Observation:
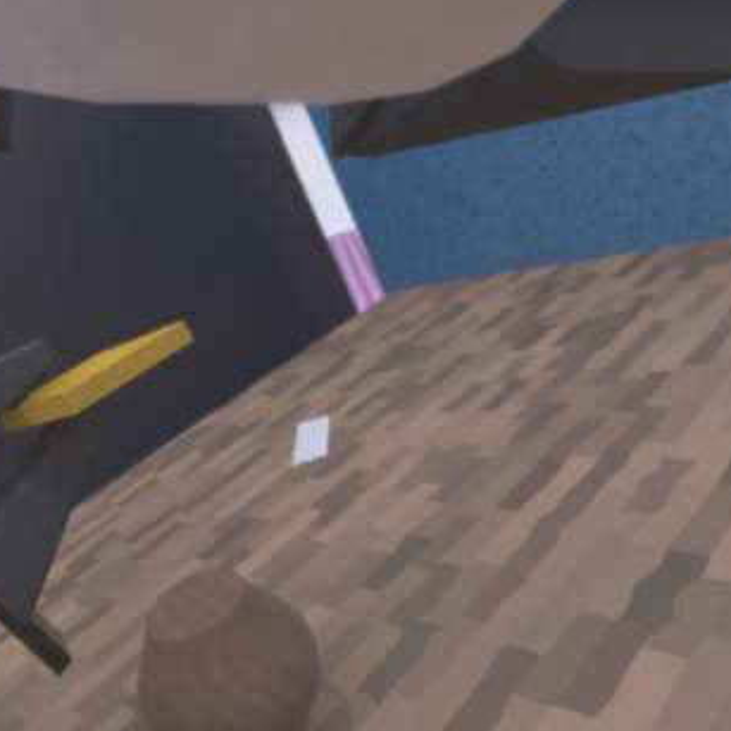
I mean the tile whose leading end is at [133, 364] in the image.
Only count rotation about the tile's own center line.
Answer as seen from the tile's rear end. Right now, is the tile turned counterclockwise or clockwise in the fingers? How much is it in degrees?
17° counterclockwise

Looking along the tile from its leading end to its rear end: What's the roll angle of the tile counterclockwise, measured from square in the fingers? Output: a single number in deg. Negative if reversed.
-17
